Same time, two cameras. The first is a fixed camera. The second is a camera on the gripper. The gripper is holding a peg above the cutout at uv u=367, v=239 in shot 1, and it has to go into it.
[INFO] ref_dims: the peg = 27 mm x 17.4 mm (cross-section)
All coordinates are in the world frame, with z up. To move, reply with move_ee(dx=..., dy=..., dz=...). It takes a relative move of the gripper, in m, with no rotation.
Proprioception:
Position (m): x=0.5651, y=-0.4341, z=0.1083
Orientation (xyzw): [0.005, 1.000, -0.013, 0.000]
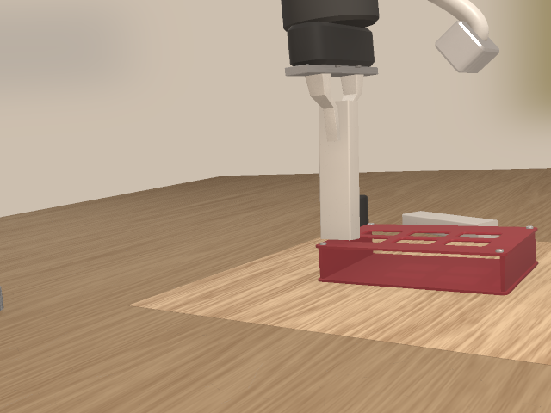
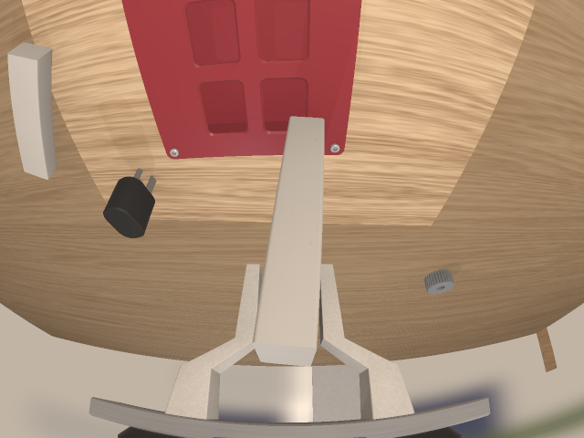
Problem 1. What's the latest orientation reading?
[0.005, 1.000, -0.013, 0.000]

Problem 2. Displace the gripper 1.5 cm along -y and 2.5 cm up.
move_ee(dx=0.0000, dy=-0.0150, dz=0.0250)
